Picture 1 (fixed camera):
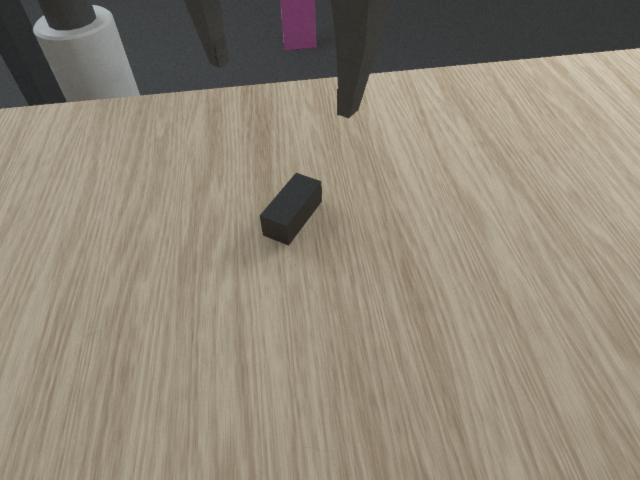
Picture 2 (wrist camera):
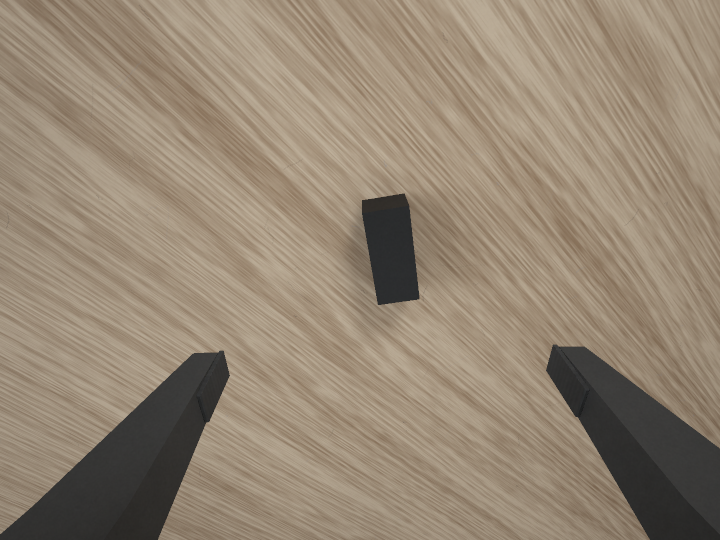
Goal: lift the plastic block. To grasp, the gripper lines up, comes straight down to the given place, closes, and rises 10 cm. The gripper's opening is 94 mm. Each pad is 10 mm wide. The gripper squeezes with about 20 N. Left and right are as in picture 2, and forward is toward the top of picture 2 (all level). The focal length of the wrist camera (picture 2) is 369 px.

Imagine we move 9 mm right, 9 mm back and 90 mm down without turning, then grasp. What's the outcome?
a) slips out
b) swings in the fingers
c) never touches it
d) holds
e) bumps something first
d

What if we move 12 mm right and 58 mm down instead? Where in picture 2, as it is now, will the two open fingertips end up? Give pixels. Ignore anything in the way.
(298, 271) and (515, 267)

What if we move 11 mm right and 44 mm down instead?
(290, 288) and (527, 283)

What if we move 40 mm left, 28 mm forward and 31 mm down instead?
(125, 233) and (406, 227)

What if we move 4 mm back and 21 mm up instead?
(202, 432) and (583, 427)

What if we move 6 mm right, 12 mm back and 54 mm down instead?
(284, 299) and (498, 295)

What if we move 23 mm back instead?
(238, 416) and (532, 412)

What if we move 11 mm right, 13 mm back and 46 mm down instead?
(293, 311) and (518, 307)
